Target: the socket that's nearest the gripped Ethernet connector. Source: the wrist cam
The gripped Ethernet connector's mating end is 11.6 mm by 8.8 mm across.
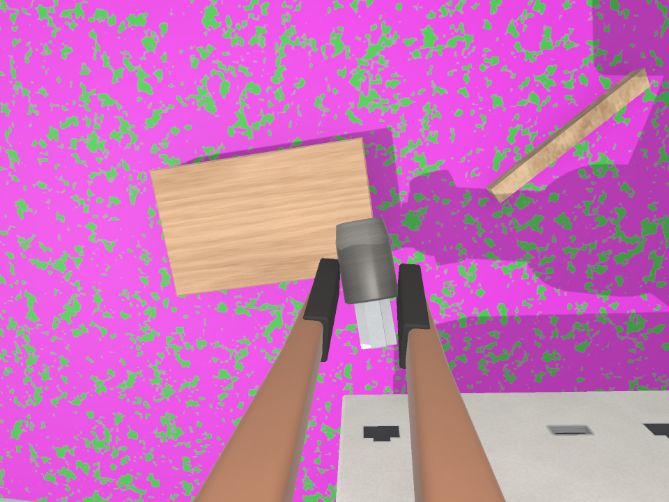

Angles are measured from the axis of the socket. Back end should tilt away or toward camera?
toward
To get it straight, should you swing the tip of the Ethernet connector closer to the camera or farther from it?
farther
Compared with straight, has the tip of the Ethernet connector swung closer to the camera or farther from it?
closer
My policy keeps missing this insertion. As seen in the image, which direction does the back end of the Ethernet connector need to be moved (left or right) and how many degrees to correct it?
Right, 8 degrees
